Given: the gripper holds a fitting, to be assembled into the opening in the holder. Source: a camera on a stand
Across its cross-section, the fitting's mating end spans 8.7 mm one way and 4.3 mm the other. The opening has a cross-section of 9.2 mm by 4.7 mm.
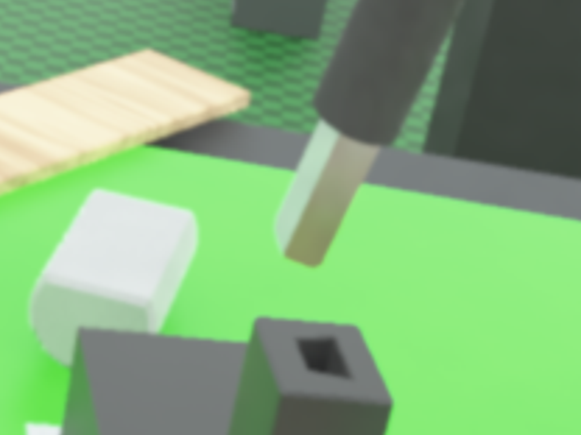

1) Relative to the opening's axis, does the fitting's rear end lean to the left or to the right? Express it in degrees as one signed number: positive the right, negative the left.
11
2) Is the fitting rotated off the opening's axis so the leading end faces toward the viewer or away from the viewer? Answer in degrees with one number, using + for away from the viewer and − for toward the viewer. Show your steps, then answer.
If it were straight, the fitting would be seen about 65° from end-on
It's seen about 62° from end-on
Its rear end leans 65 - 62 = 3° toward the viewer, so its leading end points away from the viewer
Answer: 3
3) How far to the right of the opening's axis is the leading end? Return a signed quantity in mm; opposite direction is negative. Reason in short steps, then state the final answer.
Leading end at [292, 248], opening at [322, 355]
Gap along the axis ≈ 12.6 mm
Pushed straight in, it lands at [271, 345]
Its miss has a component of 52.4 px to the left
Scale that way ≈ 8.95 px/mm
Offset = 52.4 / 8.95 = 5.9 mm
Answer: -5.9
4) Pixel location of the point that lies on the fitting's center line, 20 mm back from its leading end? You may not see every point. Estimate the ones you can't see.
[363, 98]
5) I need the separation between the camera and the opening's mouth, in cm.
22.1 cm
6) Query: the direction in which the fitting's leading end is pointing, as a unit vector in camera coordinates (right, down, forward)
[-0.27, 0.82, 0.51]
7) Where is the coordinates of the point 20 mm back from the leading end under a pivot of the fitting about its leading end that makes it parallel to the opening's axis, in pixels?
[329, 84]
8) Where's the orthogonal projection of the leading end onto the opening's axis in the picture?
[345, 259]
